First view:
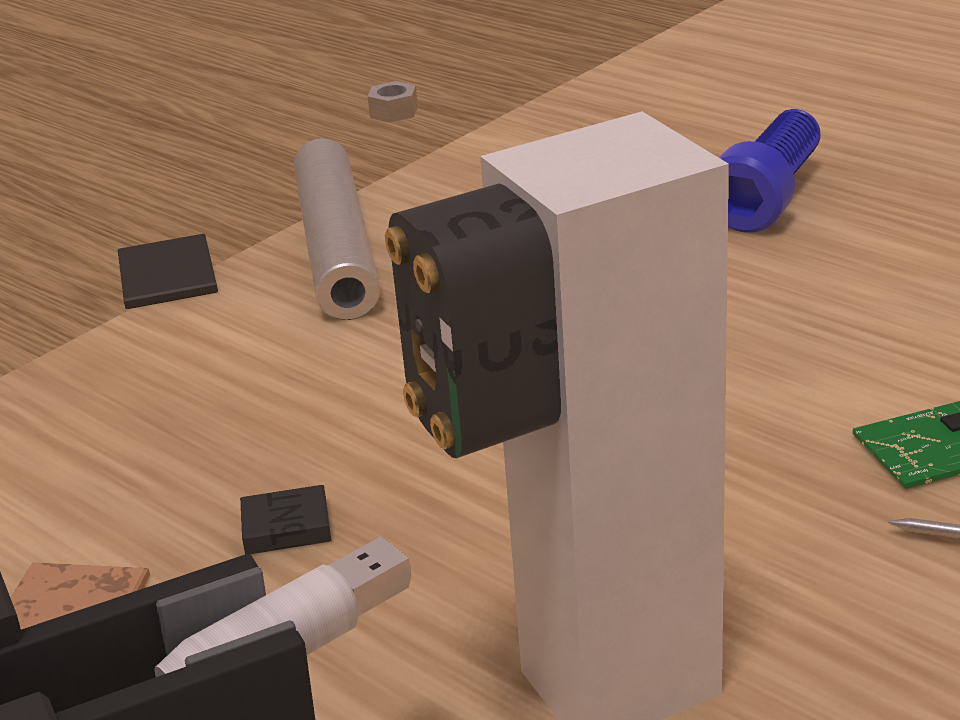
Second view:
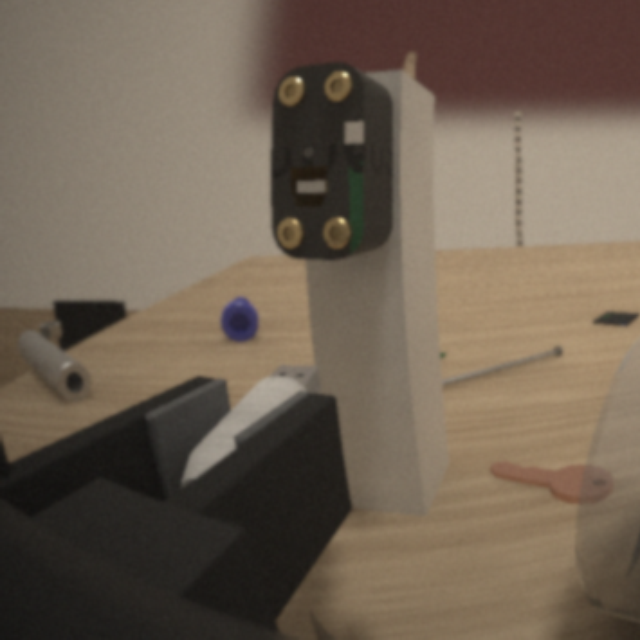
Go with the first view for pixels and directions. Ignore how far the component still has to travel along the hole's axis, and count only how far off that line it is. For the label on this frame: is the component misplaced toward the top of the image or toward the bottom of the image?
Bottom
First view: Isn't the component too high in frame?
No
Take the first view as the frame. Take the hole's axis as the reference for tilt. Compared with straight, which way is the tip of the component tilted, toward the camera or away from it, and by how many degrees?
Away from the camera, 10.0°
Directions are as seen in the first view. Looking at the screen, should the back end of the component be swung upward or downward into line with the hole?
upward
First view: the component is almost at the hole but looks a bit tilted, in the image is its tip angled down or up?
its tip is angled up.
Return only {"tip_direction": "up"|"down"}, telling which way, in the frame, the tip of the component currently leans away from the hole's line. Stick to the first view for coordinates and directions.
{"tip_direction": "up"}
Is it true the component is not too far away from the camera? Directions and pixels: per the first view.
No
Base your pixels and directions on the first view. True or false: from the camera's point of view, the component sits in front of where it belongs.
False
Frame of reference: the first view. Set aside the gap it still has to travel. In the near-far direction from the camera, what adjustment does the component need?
Move it nearer the camera.
